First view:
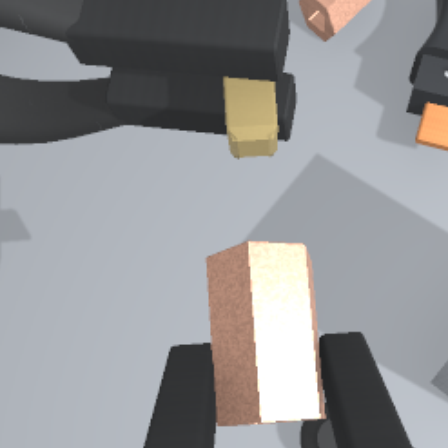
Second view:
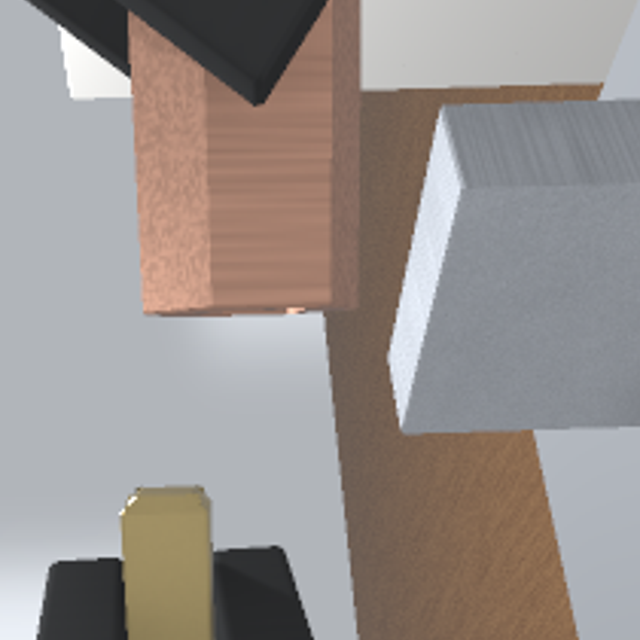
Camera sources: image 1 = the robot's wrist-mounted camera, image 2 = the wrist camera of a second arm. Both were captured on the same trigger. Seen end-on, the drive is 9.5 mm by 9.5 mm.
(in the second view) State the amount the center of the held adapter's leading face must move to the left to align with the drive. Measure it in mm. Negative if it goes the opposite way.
9.9

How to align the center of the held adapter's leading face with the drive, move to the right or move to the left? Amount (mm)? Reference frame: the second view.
9.9 mm left

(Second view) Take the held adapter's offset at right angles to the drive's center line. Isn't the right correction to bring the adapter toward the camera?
No

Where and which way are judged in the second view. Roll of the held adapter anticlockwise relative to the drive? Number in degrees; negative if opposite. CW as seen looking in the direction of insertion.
11

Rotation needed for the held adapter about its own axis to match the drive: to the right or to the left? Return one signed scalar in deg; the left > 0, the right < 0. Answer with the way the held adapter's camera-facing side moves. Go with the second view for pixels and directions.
11

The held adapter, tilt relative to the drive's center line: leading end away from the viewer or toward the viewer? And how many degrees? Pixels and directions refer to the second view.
0 degrees
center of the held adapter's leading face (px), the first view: (260, 258)
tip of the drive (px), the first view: (253, 148)
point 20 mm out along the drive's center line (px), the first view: (261, 249)
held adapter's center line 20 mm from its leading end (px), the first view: (267, 354)
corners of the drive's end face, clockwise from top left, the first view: (231, 139), (274, 136), (274, 157), (234, 160)
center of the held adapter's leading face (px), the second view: (252, 312)
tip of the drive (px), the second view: (166, 490)
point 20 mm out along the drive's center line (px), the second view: (157, 301)
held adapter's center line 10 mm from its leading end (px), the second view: (250, 209)
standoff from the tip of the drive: 18.5 mm
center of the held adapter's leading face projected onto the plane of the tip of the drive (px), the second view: (255, 488)
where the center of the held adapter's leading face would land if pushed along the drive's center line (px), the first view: (254, 173)
